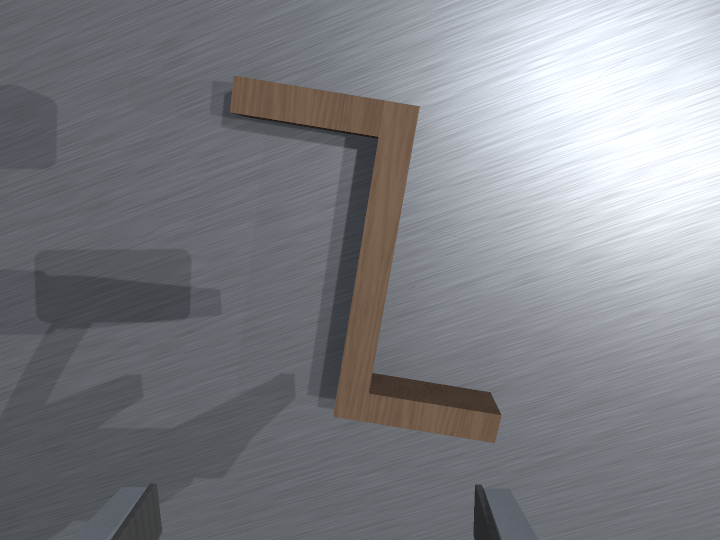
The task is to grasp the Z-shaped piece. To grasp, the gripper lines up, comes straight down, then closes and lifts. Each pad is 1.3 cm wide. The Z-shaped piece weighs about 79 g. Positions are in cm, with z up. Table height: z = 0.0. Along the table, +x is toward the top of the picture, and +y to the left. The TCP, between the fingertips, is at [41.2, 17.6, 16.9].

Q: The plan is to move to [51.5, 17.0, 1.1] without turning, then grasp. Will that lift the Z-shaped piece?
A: No.

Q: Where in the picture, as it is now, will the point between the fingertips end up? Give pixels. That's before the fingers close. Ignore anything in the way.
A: [362, 105]

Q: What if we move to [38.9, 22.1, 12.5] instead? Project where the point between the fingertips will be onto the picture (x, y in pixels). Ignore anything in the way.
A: [196, 476]

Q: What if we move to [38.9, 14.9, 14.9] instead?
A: [423, 533]

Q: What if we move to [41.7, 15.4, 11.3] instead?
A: [400, 381]

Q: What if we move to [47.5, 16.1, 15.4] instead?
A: [382, 227]

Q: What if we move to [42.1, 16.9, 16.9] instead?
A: [343, 472]

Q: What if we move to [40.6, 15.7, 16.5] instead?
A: [395, 518]
